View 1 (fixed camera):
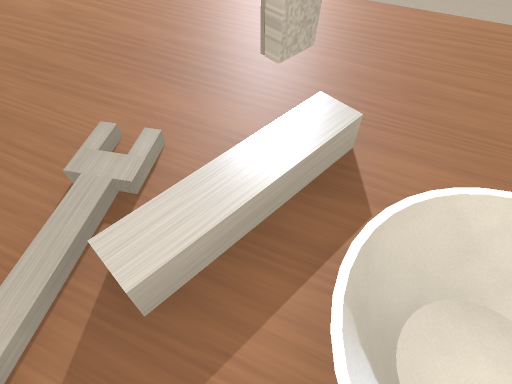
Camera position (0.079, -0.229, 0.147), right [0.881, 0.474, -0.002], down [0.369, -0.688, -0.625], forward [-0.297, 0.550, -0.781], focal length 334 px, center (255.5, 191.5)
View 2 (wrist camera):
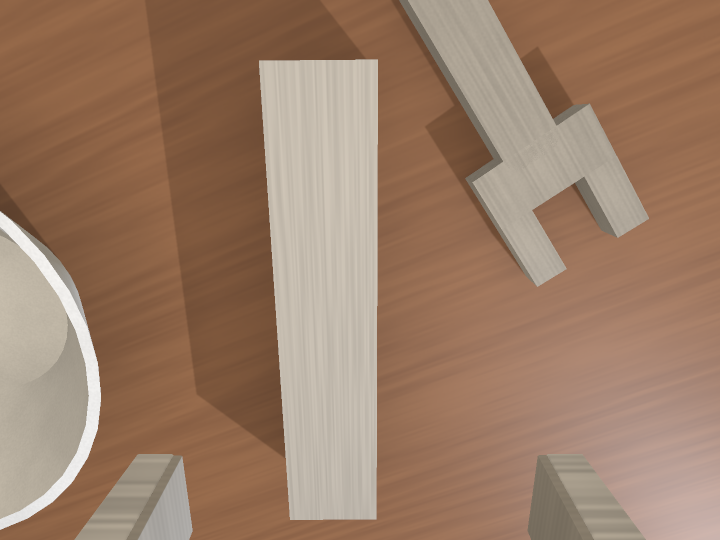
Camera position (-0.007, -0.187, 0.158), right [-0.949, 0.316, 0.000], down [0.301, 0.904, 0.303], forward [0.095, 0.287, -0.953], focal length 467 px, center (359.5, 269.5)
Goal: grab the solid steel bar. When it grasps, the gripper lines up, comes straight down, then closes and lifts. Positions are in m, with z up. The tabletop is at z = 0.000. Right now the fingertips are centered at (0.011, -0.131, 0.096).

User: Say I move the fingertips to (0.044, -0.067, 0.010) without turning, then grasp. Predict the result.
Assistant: It swings in the fingers, since they grip too far from its center of mass.
